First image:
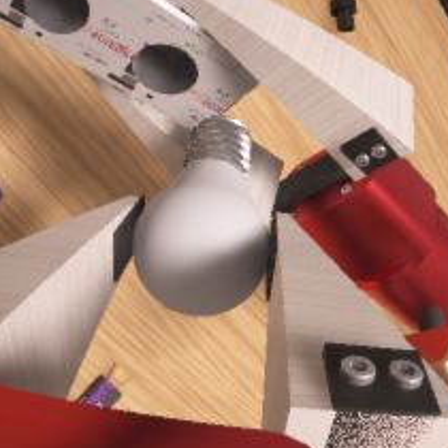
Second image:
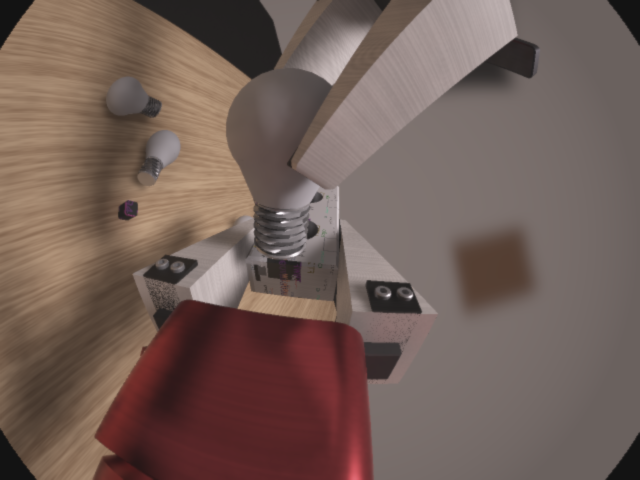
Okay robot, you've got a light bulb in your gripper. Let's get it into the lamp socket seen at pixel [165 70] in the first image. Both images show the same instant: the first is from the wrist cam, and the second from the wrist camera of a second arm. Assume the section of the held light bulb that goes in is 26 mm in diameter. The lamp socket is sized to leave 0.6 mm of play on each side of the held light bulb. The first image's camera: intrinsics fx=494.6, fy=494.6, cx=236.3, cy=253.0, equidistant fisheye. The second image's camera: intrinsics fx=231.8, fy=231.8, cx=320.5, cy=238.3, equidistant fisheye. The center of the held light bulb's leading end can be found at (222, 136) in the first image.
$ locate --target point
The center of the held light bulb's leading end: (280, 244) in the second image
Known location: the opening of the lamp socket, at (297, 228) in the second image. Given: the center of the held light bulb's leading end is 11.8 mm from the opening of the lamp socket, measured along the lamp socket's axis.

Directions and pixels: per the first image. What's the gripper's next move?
Swing the light bulb's rear end 3.5° further from the camera, pivoting on its leading end. Move the light bulb 29 mm to the left and 18 mm nearer to the camera. Then slide it straight in.
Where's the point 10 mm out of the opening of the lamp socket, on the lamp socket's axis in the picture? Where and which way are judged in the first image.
(159, 86)
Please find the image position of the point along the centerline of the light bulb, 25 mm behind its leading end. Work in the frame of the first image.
(213, 181)
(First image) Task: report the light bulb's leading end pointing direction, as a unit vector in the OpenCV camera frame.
[0.12, -0.84, 0.53]
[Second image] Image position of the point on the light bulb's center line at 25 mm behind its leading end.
(282, 197)
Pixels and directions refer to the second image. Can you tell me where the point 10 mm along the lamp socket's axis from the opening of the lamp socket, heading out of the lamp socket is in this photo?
(297, 214)
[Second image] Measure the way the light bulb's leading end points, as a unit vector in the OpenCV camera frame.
[-0.13, 0.83, 0.54]
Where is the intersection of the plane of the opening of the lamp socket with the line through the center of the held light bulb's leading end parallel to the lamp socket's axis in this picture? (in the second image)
(280, 262)
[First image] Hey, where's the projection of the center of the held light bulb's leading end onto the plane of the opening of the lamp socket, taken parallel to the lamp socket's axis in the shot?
(226, 116)
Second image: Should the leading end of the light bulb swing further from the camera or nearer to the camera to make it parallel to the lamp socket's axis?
Further
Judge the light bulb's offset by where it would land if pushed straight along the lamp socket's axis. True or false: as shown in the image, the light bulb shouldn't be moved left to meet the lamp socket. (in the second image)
True
